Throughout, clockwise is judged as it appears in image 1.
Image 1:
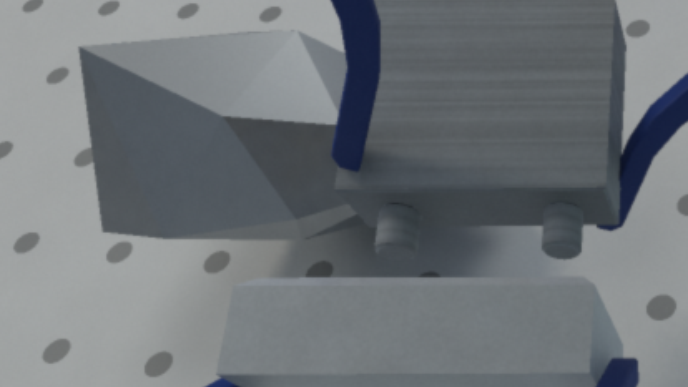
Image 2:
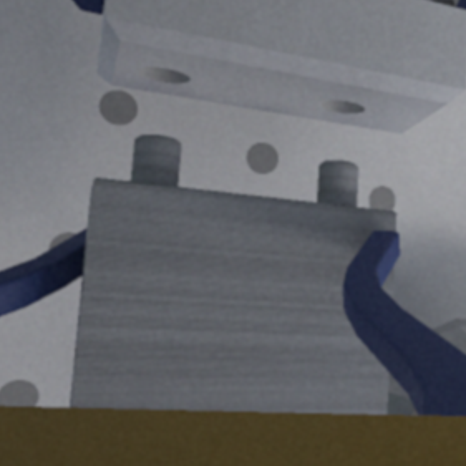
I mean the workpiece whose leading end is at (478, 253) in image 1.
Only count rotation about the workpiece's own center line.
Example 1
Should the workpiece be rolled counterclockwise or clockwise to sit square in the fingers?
clockwise
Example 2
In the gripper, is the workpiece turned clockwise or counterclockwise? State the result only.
counterclockwise
